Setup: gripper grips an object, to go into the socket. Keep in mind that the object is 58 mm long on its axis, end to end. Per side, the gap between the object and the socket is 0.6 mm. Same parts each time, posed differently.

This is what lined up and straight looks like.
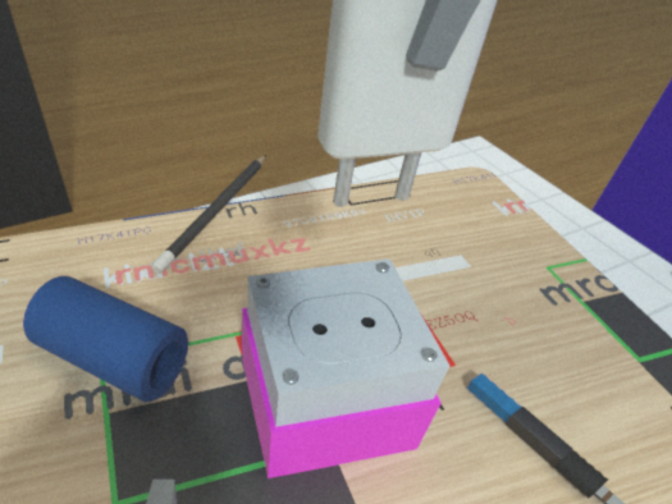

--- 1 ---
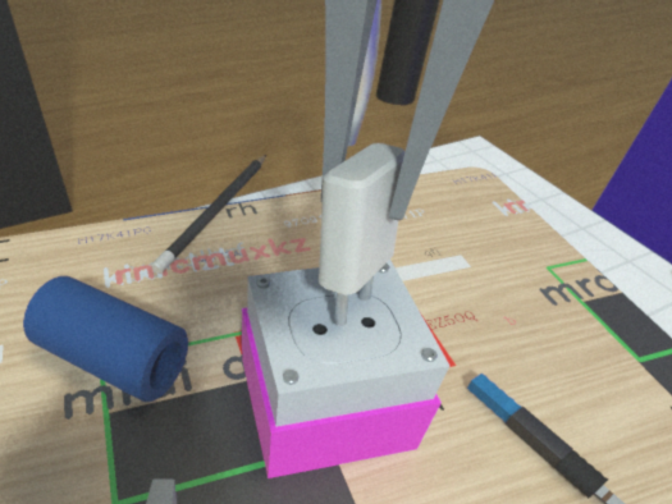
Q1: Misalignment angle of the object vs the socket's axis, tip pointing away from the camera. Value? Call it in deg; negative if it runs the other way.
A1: -8
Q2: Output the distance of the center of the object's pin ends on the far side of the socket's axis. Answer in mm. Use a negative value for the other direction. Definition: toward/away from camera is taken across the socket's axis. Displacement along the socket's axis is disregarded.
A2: 6.0
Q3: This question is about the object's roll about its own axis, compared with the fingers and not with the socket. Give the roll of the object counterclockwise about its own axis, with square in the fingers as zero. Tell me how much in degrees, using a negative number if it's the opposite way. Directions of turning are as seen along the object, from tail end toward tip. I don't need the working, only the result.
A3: -19
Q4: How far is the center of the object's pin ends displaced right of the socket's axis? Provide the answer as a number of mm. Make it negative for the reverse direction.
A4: 2.0
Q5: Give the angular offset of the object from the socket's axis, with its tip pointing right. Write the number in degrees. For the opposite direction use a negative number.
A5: 6
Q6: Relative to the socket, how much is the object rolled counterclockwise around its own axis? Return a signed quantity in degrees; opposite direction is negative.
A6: 41
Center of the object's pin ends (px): (353,310)
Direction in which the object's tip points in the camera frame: [0.02, 0.79, 0.61]
